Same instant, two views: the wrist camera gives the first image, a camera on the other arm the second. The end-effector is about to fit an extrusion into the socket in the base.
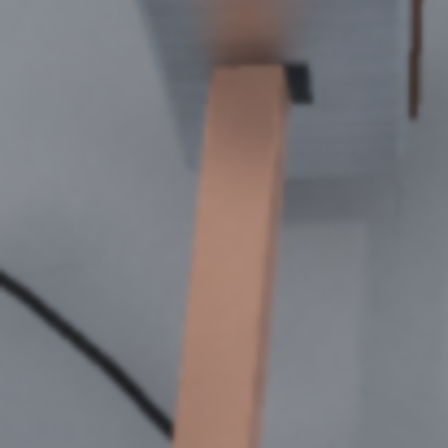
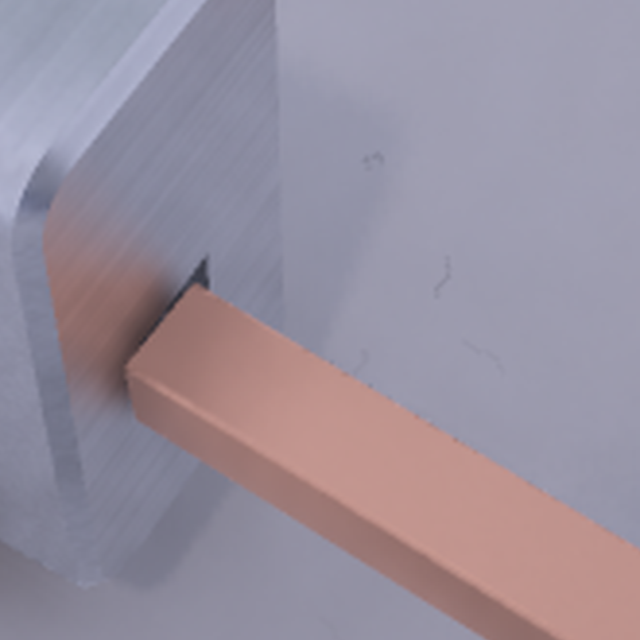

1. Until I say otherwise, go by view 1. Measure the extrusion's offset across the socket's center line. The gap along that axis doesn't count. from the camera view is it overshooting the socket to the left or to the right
to the left

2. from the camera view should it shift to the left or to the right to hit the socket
to the right

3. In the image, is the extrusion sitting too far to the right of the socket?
No

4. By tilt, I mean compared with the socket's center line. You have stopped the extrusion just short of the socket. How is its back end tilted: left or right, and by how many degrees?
Left, 4°

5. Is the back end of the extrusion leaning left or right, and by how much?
Left, 4°

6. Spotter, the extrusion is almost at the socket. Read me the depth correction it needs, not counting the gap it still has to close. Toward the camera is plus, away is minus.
-1.3 mm
